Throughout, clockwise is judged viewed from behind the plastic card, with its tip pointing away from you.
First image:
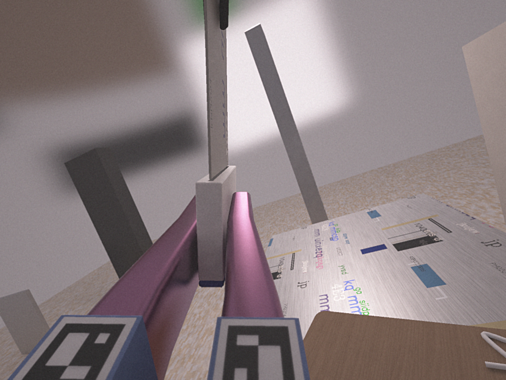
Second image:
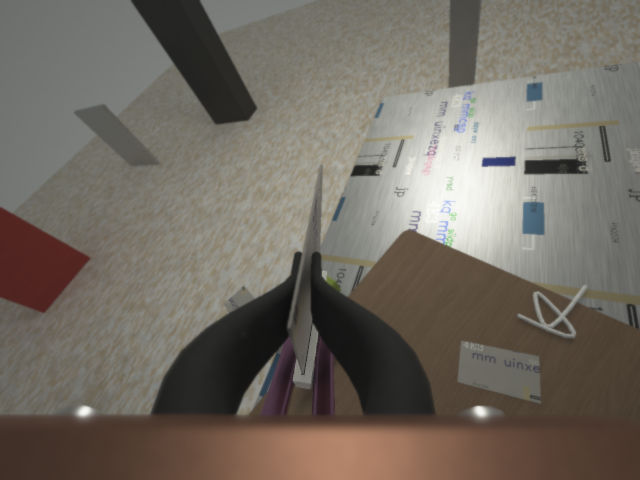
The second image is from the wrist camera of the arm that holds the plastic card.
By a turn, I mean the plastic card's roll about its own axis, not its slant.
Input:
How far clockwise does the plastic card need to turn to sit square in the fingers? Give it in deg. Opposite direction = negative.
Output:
-8
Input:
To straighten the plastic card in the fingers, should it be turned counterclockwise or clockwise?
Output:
counterclockwise
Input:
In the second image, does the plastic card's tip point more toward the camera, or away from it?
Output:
away
